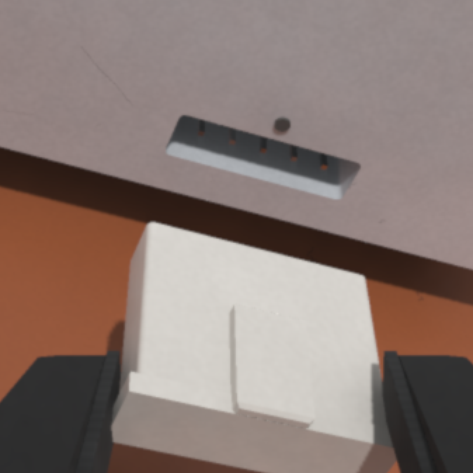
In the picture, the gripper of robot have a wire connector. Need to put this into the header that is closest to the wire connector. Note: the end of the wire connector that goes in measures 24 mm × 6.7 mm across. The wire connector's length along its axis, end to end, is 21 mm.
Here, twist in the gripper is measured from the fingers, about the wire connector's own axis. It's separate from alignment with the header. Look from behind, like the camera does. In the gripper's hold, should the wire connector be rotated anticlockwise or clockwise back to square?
It should be rotated anticlockwise by 21 degrees.

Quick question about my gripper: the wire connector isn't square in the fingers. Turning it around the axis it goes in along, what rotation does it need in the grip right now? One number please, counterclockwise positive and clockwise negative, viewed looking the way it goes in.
21°

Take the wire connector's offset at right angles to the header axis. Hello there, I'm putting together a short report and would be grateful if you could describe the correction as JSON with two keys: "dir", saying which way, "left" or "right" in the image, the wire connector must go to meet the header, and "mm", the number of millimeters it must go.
{"dir": "right", "mm": 2}

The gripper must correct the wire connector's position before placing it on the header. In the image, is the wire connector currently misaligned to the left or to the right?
To the left

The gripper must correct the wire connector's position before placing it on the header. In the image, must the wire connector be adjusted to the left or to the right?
To the right

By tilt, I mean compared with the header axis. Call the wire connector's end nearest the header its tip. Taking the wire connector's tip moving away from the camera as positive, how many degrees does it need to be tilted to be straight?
-2°

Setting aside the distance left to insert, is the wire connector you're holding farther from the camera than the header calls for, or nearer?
Nearer
